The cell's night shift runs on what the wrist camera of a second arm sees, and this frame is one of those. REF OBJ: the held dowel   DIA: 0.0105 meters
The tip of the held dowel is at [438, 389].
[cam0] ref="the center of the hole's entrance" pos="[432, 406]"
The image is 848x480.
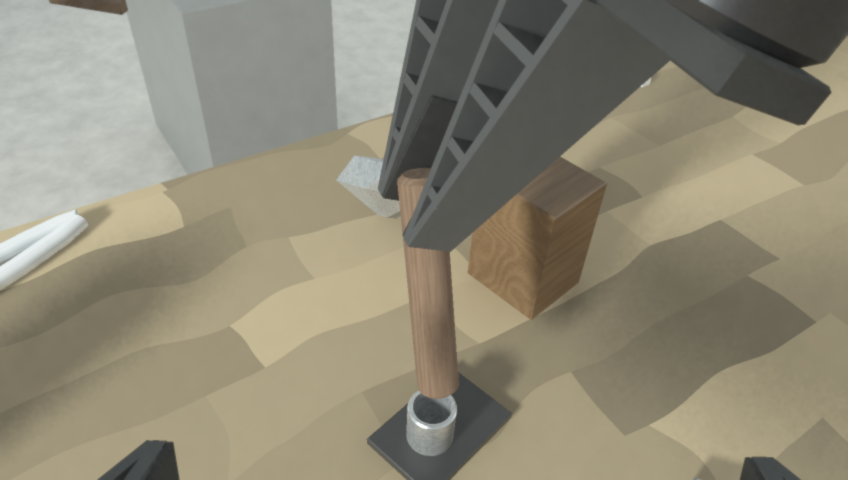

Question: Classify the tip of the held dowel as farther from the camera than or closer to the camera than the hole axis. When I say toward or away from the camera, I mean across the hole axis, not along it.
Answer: closer

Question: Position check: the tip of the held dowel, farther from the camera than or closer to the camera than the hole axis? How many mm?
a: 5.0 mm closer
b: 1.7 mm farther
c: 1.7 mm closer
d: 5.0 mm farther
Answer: a

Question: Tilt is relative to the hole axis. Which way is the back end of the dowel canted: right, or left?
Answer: It's canted left.

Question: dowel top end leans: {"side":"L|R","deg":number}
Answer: {"side":"L","deg":9}

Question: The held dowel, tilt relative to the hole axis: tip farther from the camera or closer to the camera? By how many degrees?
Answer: closer, 19°

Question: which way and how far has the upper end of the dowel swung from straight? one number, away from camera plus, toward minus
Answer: +19°

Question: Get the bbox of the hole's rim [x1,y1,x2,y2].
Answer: [412, 390, 452, 423]

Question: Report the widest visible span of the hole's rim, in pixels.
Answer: 39 px

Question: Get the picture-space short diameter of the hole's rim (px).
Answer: 34 px

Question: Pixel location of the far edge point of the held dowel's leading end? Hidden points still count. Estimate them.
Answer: [440, 380]

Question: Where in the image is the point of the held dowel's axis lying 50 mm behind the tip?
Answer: [423, 203]

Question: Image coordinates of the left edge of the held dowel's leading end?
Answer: [422, 389]

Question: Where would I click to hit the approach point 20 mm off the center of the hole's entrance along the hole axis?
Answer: [436, 362]

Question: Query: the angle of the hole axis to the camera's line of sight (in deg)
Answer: 34°

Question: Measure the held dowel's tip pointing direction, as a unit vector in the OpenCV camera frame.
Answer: [0.08, 0.92, 0.39]

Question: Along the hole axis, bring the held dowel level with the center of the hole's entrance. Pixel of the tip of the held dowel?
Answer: [435, 423]
